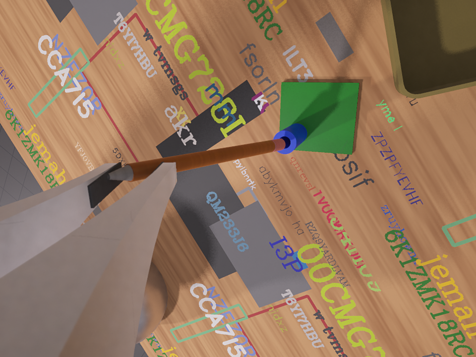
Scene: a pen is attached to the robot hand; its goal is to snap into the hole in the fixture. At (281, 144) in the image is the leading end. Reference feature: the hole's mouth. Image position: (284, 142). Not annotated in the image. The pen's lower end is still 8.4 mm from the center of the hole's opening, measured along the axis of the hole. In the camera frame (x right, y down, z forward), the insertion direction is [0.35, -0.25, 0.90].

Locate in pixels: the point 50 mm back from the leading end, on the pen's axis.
(231, 153)

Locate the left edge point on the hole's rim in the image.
(278, 142)

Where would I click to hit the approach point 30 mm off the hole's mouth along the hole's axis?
(273, 150)

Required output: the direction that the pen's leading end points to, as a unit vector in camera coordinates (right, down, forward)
[0.65, -0.18, 0.74]

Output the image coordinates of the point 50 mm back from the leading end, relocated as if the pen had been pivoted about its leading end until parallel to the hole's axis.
(258, 159)

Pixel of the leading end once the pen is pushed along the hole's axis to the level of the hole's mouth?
(284, 142)

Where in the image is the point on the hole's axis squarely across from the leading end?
(281, 144)

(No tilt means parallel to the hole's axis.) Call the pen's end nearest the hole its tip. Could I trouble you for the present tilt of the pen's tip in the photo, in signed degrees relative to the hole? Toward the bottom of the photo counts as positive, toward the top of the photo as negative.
+2°

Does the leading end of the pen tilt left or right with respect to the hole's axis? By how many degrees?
right, 20°

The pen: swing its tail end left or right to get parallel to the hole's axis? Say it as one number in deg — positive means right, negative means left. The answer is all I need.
+20

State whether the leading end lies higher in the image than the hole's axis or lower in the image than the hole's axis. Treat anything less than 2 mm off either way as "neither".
neither
